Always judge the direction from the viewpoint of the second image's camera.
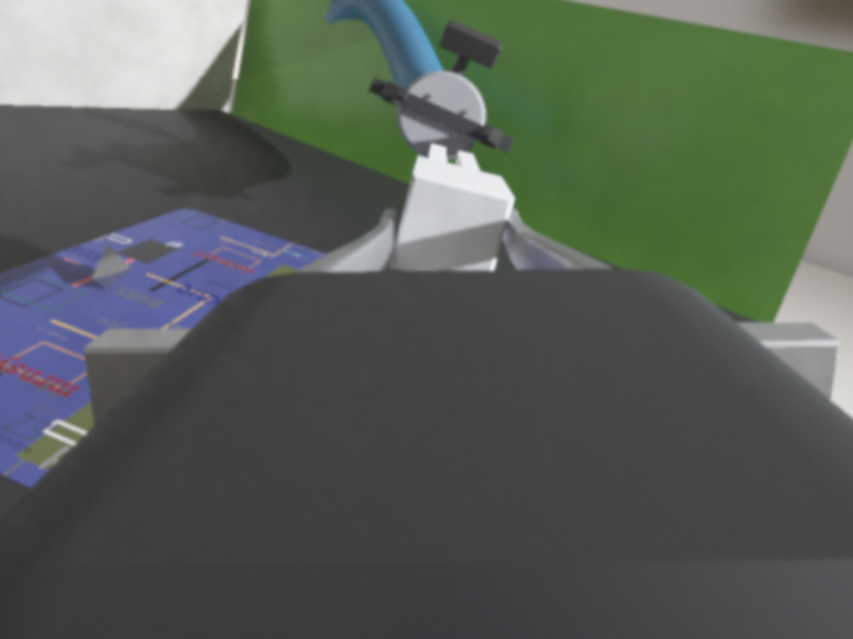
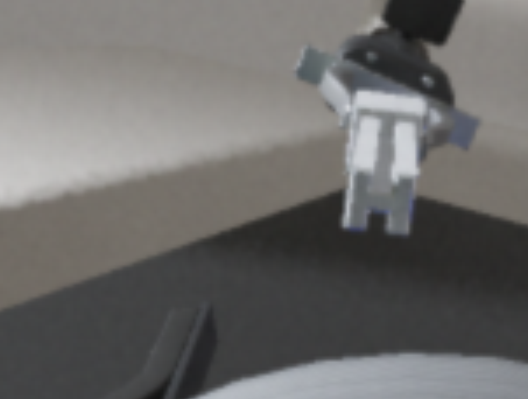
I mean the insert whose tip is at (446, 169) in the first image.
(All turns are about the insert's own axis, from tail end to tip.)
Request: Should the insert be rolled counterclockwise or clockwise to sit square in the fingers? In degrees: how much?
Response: 15° clockwise
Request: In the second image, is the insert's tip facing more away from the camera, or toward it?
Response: toward
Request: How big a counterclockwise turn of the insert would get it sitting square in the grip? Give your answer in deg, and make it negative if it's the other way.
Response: -15
